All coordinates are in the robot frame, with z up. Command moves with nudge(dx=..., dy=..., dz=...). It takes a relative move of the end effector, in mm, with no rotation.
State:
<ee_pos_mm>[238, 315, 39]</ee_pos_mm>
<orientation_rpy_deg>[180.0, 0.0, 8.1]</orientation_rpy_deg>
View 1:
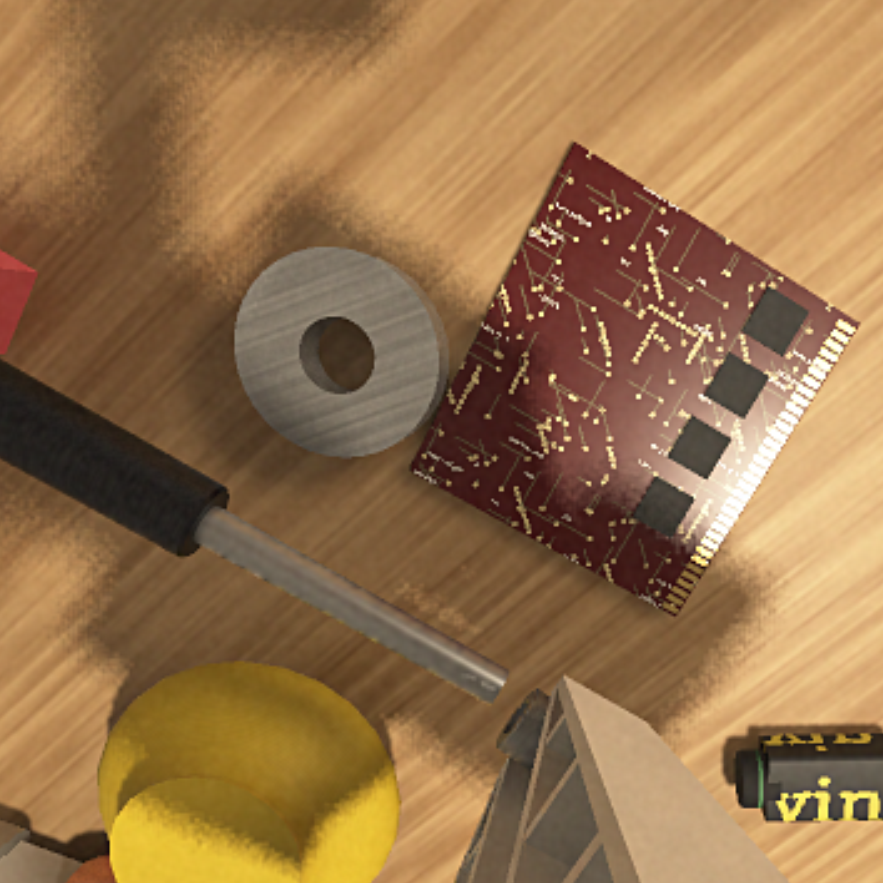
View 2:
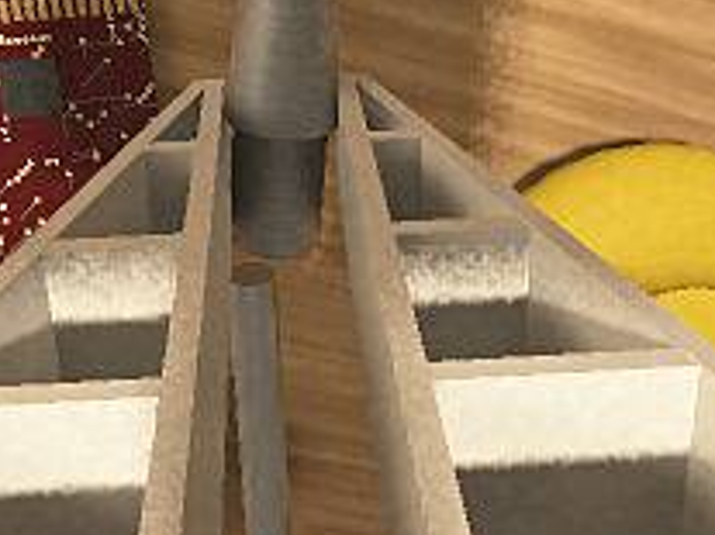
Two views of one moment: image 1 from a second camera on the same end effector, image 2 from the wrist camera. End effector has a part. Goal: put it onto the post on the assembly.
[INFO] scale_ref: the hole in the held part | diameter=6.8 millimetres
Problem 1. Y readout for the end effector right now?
315 mm
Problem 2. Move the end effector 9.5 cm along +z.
nudge(dx=0, dy=0, dz=95)
